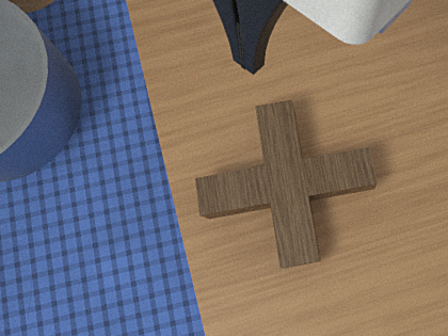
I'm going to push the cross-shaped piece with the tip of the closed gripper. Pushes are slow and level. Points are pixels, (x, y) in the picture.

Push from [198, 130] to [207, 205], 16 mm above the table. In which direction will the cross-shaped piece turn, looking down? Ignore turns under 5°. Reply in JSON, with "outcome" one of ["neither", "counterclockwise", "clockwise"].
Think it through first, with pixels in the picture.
In the picture, it goes mostly down.
The center of mass is at [288, 183].
The push's line passes left of the center of mass.
Pushing down, left of the center of mass, turns it counterclockwise.
Answer: {"outcome": "counterclockwise"}
